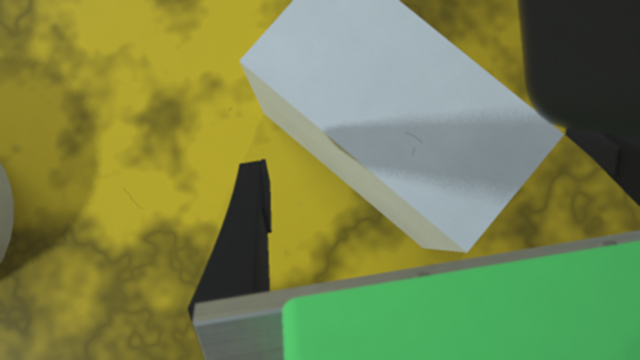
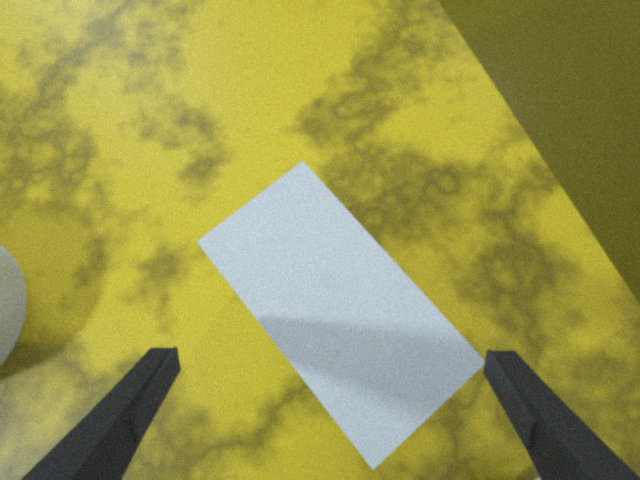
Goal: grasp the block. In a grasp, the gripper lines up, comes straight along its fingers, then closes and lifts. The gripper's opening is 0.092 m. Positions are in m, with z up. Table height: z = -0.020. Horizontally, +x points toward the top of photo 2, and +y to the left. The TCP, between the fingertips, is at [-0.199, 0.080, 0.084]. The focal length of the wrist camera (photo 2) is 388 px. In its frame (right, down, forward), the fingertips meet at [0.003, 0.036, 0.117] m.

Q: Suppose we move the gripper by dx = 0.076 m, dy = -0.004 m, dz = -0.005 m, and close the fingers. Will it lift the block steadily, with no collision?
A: No

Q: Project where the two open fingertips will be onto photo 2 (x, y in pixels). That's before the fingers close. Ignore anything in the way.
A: [215, 143] and [466, 142]

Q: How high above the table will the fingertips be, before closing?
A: 0.098 m

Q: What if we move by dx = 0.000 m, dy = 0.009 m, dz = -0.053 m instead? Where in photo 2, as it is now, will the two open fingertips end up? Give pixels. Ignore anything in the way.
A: [205, 354] and [416, 356]

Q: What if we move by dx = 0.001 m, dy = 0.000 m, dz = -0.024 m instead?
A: [204, 352] and [458, 354]

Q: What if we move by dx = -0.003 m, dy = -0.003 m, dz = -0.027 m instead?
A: [213, 364] and [464, 366]
